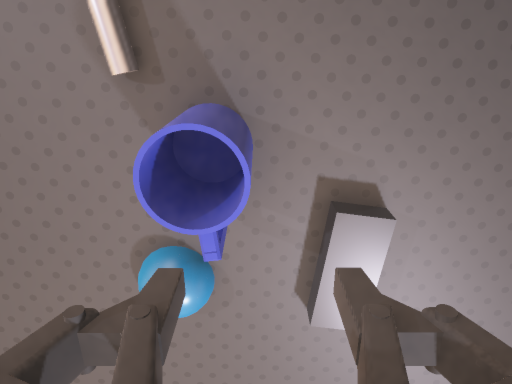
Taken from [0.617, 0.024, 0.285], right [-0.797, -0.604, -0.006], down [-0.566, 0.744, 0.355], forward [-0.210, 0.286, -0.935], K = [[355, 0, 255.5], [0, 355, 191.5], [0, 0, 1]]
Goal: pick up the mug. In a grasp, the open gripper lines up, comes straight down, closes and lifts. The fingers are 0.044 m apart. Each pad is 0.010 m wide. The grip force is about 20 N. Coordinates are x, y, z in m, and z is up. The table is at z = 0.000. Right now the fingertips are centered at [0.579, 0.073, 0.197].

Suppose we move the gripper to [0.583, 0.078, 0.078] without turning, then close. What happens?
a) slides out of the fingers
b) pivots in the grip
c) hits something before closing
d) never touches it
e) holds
e
